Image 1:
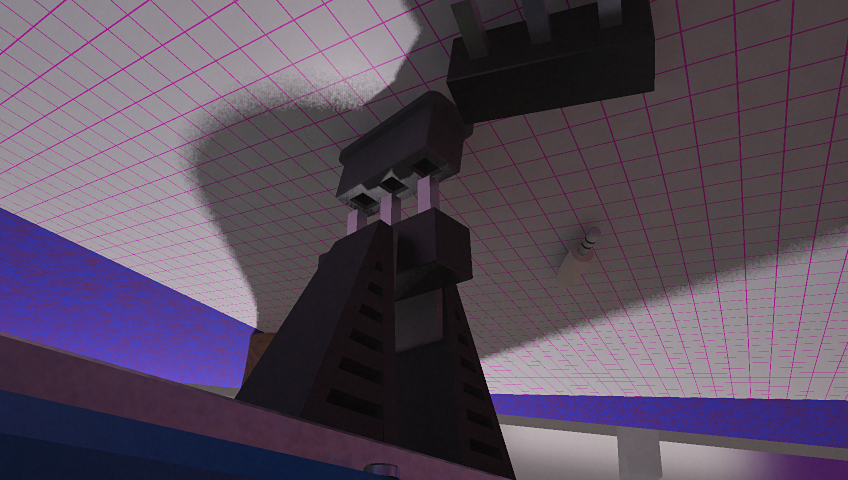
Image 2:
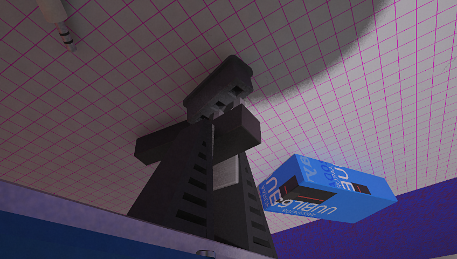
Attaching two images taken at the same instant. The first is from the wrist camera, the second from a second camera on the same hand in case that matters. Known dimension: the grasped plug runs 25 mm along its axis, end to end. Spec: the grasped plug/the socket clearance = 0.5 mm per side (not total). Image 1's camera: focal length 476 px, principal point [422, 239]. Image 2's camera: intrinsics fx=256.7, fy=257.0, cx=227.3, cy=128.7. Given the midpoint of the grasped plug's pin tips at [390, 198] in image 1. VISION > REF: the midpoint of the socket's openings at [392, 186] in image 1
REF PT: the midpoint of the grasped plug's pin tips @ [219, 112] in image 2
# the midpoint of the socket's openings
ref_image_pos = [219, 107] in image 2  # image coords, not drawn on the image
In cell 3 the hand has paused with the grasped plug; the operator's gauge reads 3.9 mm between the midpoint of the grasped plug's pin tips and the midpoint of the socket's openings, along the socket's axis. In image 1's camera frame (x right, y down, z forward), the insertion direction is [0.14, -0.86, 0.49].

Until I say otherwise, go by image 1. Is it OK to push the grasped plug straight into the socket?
No. Tilt the grasped plug's rear end 10° left, pivoting on its leading end. Turn it 7° counterclockwise, as seen from its rear end. Then guide it straight in.

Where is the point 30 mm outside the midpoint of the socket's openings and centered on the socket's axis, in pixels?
[370, 293]

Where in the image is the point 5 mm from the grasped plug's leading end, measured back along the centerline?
[390, 215]

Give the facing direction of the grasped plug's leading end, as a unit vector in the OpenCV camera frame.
[-0.02, -0.89, 0.45]

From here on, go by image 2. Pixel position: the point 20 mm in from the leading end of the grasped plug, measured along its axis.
[216, 144]

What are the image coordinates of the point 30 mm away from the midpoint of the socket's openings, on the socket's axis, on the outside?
[225, 156]

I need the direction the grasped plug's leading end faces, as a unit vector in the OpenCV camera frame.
[0.05, -0.71, 0.70]

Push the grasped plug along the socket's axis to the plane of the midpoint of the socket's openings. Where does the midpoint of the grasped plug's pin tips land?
[218, 107]

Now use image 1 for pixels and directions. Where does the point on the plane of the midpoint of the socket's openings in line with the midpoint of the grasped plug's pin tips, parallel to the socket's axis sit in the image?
[393, 186]
